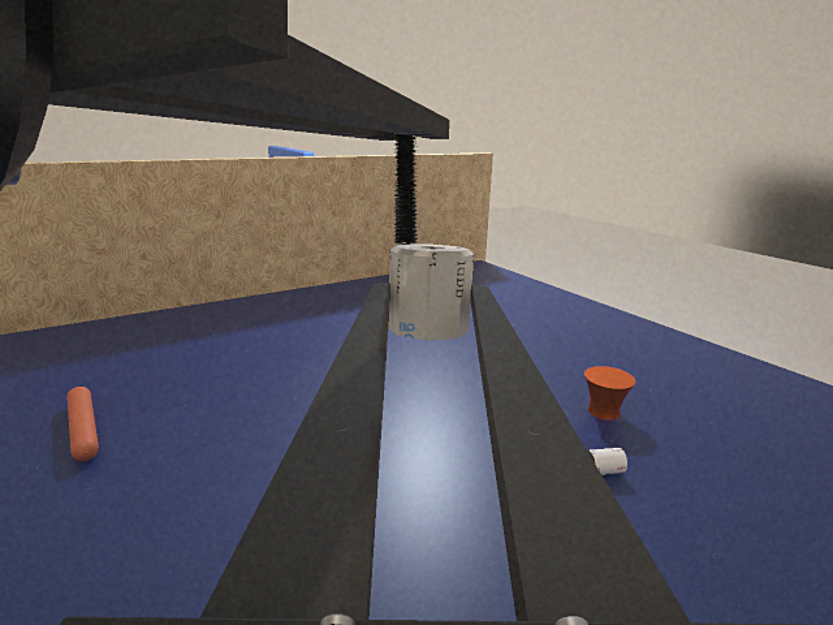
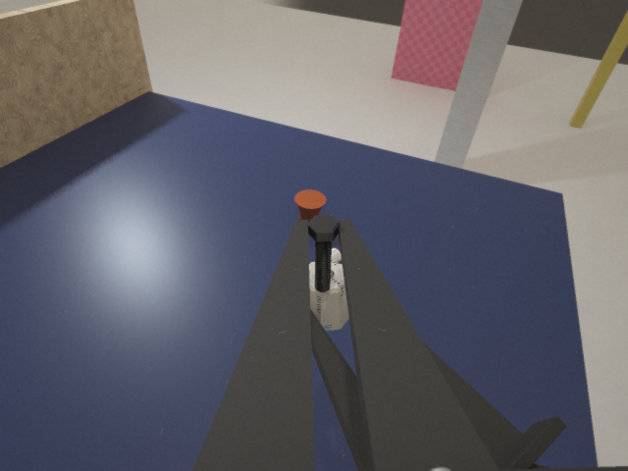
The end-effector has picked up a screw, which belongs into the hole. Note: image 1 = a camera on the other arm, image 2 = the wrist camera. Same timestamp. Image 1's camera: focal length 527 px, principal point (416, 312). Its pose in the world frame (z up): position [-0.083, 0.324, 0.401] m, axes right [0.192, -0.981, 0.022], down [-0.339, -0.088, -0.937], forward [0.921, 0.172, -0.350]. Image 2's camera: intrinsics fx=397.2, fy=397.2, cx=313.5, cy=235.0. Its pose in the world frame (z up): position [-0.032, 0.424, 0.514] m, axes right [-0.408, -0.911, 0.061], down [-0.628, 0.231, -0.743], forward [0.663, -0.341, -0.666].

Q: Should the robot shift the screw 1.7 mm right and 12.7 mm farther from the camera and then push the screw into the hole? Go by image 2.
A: Not yet. Swing the screw's rear end 4 degrees farther from the camera, pivoting on its tip. Then make that move, and slide it straight in.

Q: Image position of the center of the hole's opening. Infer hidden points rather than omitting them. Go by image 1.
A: (432, 247)

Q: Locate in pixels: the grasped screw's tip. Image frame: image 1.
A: (405, 242)

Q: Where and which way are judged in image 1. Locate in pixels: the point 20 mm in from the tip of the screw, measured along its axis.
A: (405, 179)

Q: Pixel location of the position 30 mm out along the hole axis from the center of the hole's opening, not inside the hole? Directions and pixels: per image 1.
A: (436, 156)

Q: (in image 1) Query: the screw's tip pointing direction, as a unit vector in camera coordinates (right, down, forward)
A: [0.00, 0.96, 0.28]

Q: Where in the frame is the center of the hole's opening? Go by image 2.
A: (326, 273)

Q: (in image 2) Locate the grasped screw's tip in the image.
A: (322, 287)

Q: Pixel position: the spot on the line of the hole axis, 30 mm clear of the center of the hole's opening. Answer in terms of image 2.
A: (326, 226)

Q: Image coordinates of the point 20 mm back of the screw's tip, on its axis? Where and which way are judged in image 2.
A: (323, 257)

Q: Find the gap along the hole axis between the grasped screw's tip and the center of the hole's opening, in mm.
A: 2.0

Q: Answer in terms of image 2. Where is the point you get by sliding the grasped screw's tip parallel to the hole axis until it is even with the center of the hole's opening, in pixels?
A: (322, 290)

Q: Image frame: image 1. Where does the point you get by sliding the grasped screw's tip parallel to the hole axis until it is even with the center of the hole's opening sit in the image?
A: (405, 249)

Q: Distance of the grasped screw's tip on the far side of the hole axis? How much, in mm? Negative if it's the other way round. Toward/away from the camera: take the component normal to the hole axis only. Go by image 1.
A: -9.2
